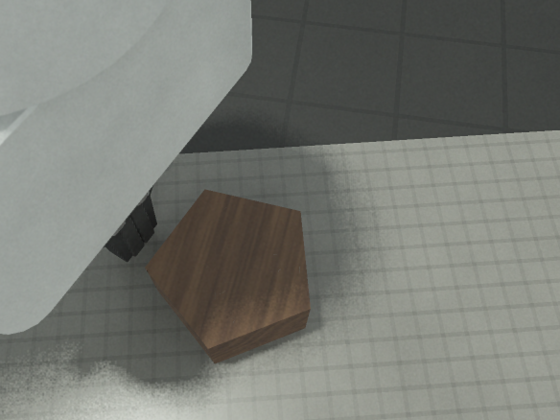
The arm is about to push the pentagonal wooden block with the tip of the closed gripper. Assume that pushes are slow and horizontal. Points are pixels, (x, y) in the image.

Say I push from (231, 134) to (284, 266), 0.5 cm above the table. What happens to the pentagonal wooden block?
It slides, and turns clockwise by about 25° (seen from above).
